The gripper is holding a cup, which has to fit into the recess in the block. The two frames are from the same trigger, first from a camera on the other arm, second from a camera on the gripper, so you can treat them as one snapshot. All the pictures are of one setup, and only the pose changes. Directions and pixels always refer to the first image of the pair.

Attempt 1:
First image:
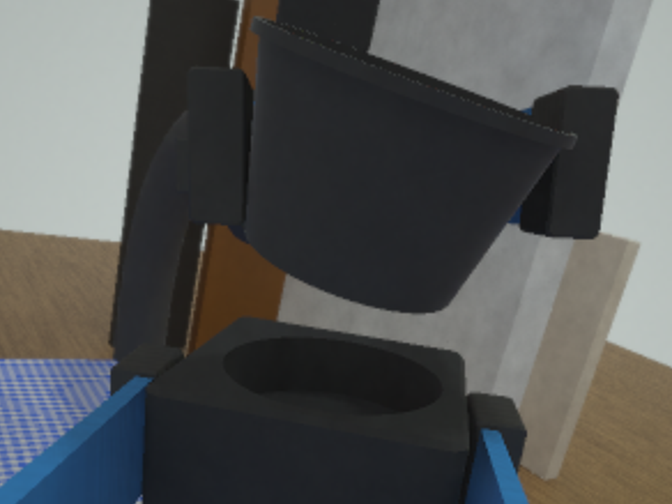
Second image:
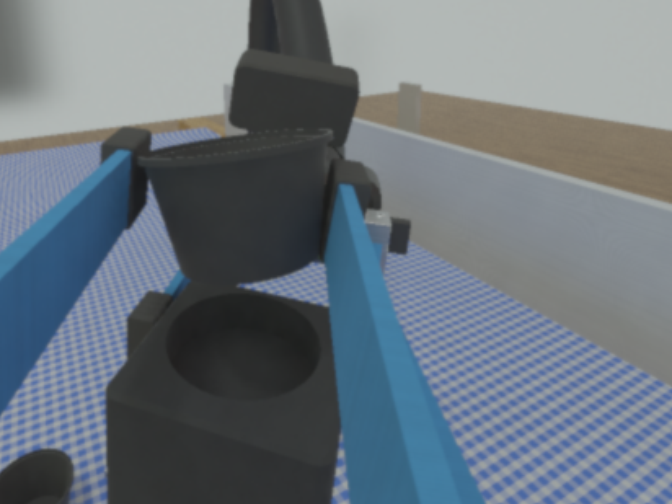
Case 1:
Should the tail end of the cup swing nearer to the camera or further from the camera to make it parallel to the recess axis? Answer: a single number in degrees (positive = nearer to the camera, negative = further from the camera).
-8
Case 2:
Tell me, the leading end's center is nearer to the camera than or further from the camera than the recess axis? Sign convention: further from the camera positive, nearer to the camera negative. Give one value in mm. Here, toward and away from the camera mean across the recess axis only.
-4.9
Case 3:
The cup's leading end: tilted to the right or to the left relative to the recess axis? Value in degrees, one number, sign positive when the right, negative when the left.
-12
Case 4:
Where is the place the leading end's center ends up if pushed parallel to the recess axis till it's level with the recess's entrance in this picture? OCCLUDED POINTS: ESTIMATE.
(333, 378)

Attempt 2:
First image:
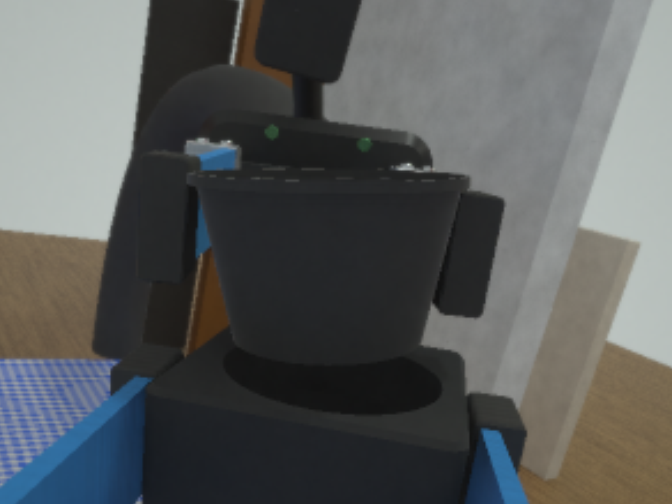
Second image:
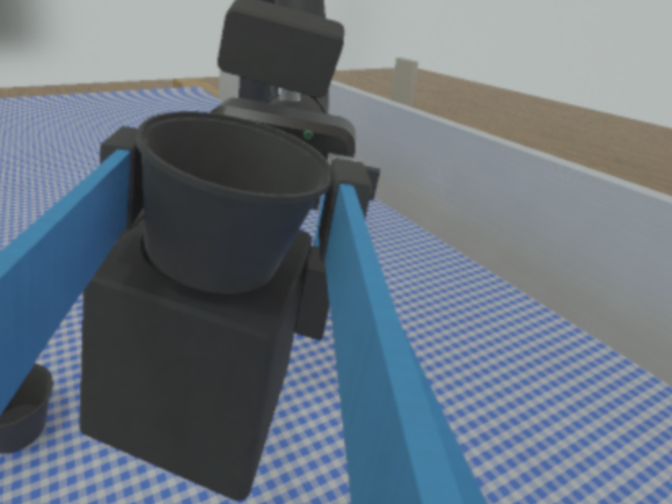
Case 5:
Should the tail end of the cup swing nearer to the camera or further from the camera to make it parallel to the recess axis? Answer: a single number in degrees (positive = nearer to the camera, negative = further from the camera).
0
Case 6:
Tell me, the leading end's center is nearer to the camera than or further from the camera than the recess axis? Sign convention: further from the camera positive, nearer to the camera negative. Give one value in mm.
8.9
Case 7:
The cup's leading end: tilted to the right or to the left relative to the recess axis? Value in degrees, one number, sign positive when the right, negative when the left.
6
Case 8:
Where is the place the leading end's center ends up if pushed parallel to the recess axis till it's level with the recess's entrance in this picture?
(324, 356)

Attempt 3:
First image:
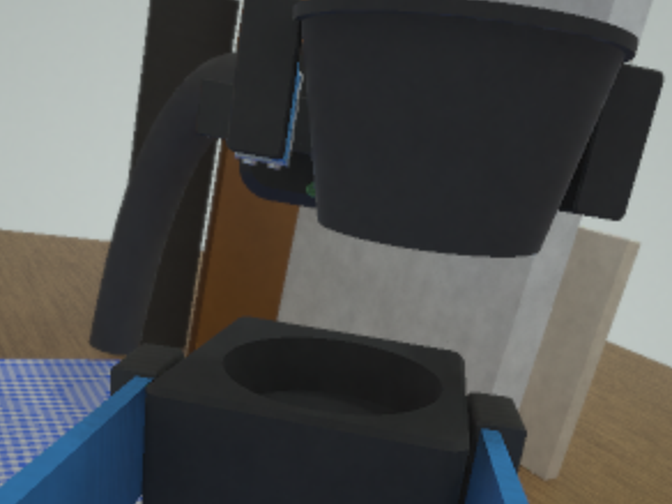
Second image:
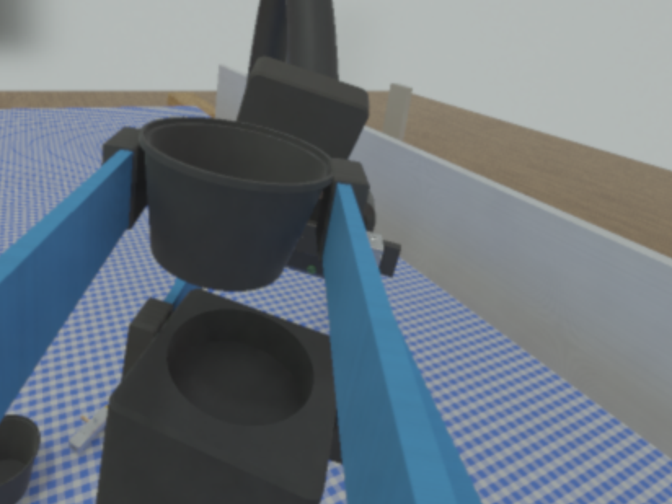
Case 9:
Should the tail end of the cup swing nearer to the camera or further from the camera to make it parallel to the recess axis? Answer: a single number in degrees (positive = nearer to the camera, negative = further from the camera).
-2
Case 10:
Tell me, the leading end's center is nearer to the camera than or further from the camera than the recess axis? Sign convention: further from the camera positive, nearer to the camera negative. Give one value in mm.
-4.3
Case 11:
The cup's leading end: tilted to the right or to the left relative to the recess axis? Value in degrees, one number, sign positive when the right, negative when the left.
0
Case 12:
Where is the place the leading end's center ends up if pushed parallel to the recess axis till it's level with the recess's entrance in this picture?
(400, 387)

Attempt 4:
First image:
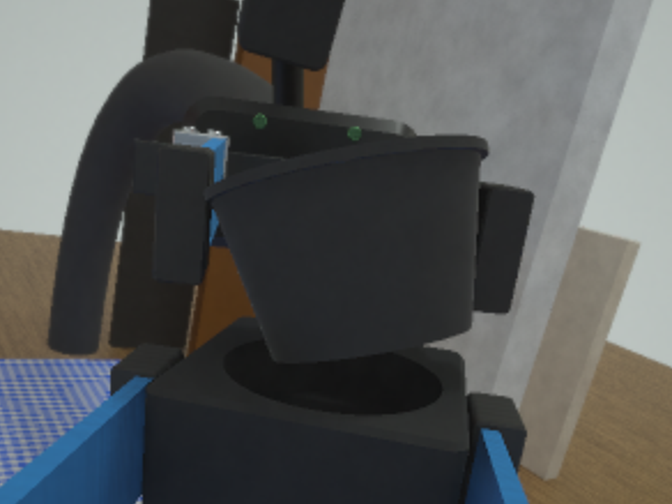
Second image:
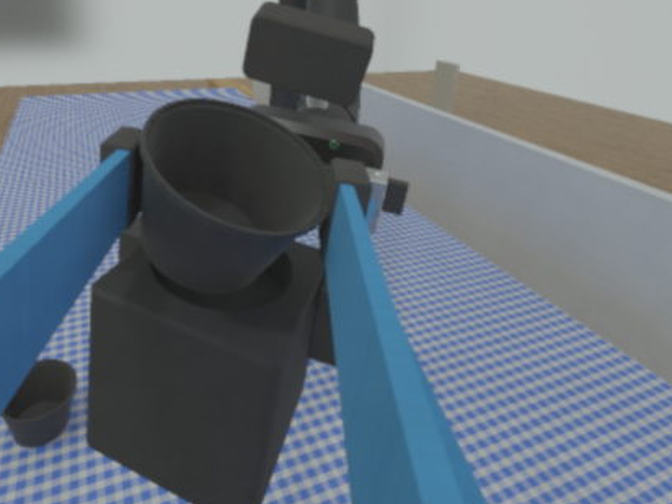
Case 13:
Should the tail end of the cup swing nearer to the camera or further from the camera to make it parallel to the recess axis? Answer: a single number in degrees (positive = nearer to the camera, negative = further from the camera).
10
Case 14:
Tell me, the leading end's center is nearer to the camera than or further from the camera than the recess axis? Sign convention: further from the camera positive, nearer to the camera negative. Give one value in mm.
0.7
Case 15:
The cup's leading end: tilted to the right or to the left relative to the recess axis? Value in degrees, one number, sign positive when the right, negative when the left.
17
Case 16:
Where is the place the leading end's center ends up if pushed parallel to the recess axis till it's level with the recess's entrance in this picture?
(366, 374)

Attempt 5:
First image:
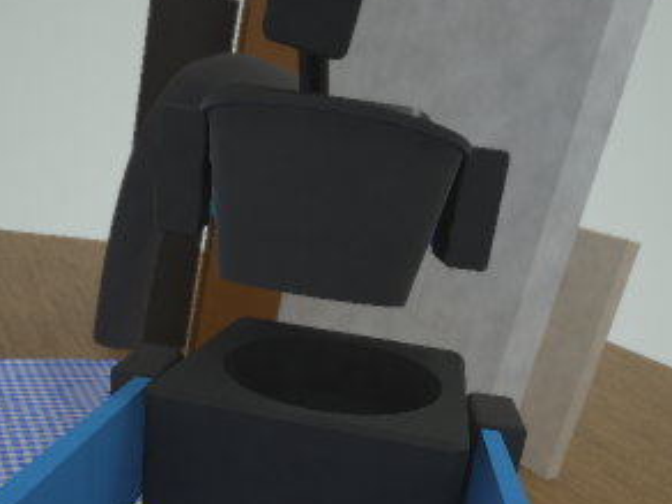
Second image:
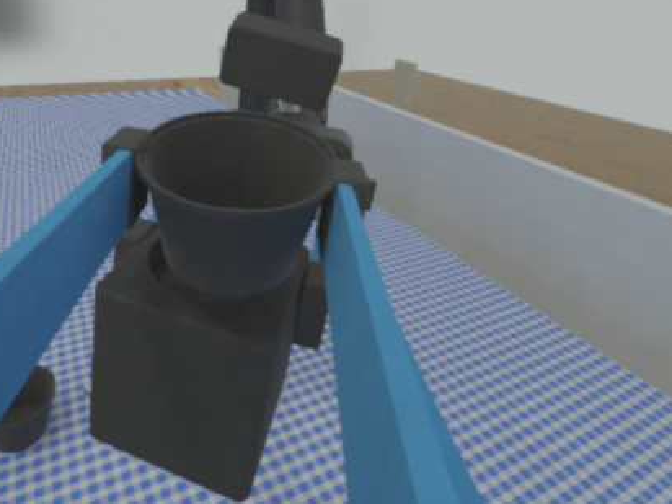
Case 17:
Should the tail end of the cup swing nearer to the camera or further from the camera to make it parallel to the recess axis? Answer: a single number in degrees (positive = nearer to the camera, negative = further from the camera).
9
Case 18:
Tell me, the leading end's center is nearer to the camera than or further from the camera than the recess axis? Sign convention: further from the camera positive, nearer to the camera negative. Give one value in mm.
11.6
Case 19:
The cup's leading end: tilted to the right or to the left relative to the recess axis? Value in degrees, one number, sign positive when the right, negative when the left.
-2
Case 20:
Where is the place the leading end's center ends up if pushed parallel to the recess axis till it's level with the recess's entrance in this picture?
(305, 349)
